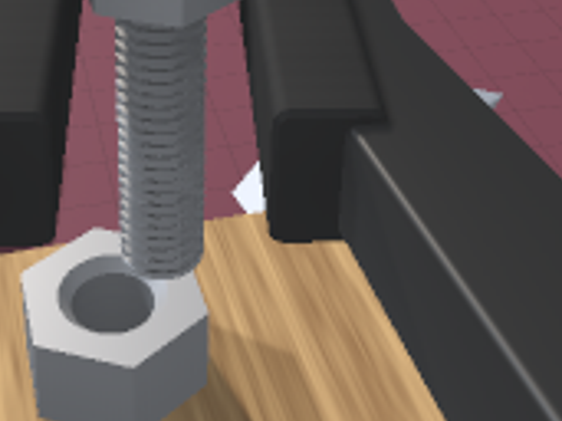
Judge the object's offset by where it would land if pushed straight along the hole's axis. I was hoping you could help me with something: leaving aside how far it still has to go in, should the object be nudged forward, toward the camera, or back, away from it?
back

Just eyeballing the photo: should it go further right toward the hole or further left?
It should go further left.

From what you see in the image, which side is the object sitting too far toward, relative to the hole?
The right
